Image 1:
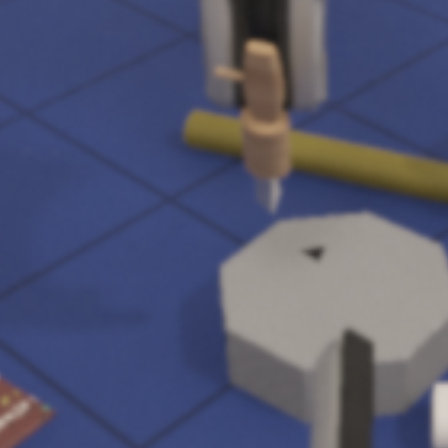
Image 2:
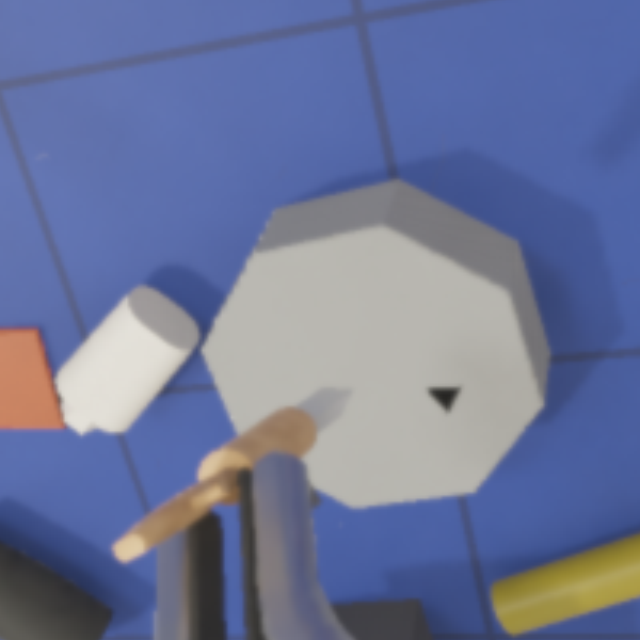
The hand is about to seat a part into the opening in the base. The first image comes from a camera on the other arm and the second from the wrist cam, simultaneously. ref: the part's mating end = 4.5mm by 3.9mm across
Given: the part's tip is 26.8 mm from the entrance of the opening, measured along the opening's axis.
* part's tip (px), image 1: [269, 202]
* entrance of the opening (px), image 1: [315, 252]
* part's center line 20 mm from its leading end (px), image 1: [266, 142]
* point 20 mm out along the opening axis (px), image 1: [313, 176]
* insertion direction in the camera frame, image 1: [-0.01, 0.81, 0.59]
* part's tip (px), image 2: [339, 397]
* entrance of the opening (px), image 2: [444, 396]
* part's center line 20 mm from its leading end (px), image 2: [259, 455]
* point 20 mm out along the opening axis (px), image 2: [426, 478]
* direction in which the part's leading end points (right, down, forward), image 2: [0.58, -0.35, 0.74]
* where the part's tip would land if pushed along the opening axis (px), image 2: [374, 292]
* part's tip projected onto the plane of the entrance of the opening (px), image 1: [275, 309]
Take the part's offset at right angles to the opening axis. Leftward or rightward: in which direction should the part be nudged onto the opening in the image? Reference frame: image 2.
Rightward
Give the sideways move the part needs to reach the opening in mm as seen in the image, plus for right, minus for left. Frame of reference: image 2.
+13.8 mm
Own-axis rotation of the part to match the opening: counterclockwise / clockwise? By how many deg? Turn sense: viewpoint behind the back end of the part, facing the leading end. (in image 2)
Unclear from this view: probably between 20 deg clockwise and 11 deg counterclockwise. I'd look again from closer, or from another side.
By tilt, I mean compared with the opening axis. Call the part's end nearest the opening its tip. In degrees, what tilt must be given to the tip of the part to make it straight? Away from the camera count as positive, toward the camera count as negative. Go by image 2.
-7°
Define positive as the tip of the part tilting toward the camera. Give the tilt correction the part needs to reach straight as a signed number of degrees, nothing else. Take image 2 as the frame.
7
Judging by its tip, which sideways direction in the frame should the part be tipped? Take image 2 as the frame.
Left
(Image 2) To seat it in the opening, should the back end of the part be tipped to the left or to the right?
right
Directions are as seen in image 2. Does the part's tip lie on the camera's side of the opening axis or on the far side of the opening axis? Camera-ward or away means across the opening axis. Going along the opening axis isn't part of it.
camera's side
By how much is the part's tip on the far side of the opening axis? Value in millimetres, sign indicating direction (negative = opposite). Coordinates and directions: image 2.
-14.5
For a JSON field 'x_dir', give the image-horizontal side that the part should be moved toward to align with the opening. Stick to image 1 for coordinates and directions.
right
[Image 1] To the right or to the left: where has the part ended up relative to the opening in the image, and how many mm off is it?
To the left, 8.8 mm
